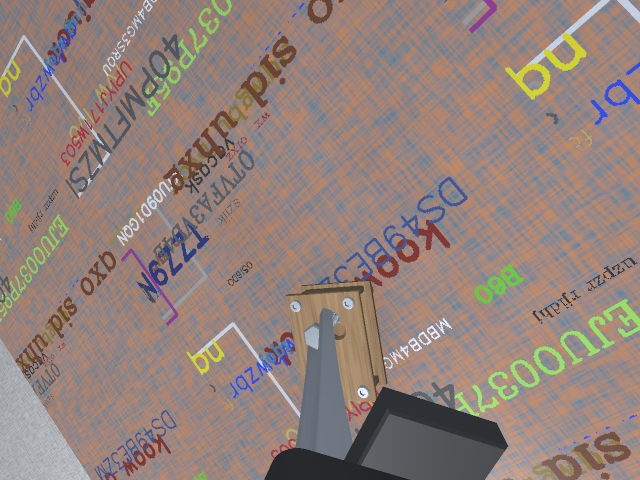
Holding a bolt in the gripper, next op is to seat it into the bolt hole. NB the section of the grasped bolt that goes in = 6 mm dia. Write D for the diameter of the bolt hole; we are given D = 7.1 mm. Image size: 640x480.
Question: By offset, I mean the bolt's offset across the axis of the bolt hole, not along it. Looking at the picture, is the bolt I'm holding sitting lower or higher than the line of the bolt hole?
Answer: higher
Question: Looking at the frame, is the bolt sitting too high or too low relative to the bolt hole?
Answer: Too high
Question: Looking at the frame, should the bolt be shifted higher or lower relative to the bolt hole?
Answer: Lower
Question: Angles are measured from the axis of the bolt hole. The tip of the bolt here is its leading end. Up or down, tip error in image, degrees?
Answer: Down 4°
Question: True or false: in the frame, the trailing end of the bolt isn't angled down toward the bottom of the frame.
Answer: True
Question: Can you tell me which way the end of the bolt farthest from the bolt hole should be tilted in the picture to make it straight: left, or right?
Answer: Left
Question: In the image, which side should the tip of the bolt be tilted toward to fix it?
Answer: Right
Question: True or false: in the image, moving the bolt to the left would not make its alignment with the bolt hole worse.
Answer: False
